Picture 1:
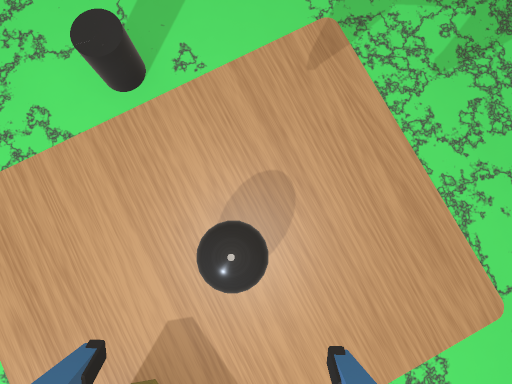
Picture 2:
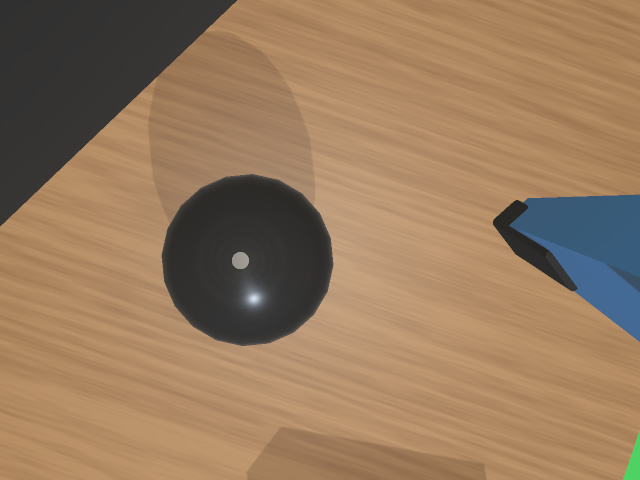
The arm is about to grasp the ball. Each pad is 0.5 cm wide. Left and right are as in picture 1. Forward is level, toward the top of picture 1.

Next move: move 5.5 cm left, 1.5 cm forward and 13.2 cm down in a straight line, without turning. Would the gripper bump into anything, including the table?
Yes
